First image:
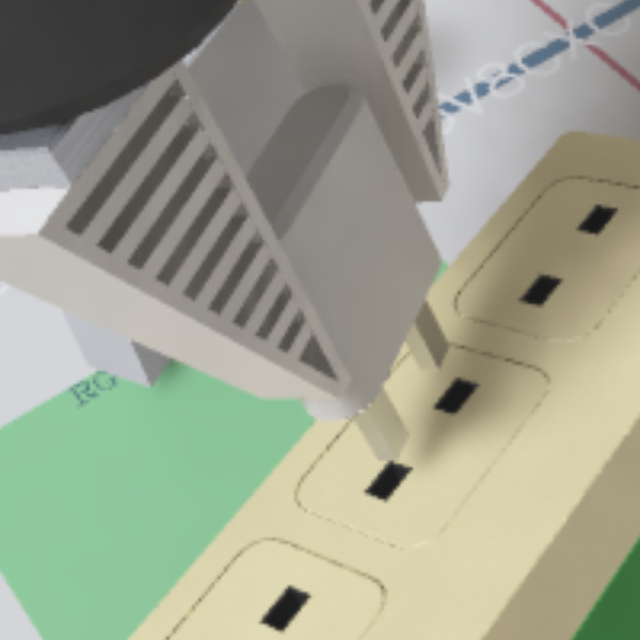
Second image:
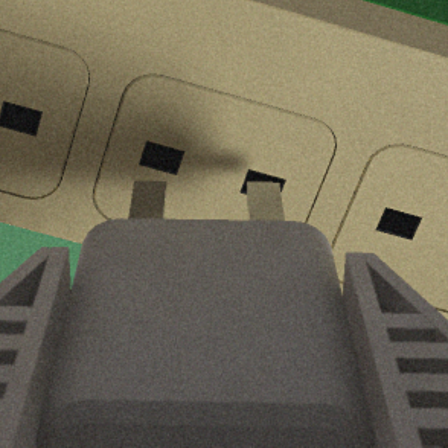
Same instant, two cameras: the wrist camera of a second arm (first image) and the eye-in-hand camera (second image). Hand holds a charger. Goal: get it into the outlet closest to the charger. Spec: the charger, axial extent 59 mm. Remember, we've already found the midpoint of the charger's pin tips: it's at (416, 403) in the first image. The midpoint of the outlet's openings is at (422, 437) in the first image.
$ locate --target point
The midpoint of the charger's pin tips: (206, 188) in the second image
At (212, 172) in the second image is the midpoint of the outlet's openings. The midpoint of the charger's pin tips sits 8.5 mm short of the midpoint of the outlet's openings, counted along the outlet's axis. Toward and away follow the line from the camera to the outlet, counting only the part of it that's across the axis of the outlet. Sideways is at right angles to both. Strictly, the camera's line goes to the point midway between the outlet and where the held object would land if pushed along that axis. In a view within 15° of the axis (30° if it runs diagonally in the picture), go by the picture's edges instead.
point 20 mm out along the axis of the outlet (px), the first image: (382, 365)
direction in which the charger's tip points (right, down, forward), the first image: [0.29, 0.71, 0.64]
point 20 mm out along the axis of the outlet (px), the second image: (212, 232)
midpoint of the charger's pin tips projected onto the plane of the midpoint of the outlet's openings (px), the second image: (206, 165)
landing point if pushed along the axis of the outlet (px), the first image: (432, 432)
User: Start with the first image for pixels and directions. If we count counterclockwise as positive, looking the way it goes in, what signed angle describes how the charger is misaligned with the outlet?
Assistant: 17°
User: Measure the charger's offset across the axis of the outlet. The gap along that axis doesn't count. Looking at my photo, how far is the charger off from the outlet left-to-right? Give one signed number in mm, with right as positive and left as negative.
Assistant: +2.0 mm
